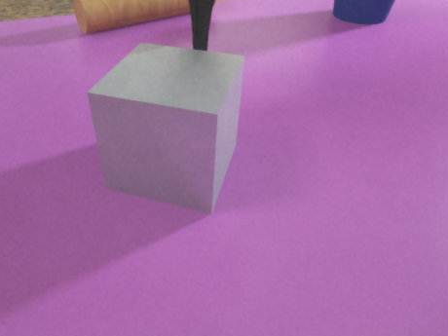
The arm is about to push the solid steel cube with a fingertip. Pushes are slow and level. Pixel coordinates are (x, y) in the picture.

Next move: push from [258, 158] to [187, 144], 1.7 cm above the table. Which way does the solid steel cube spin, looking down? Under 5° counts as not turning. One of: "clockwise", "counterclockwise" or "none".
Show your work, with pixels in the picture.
In the picture, it goes mostly left.
The center of mass is at [174, 123]. Projected to the push's height, it's at [174, 141].
The push's line passes through the center of mass.
Pushing left, through the center of mass, slides it with almost no turn.
Answer: none
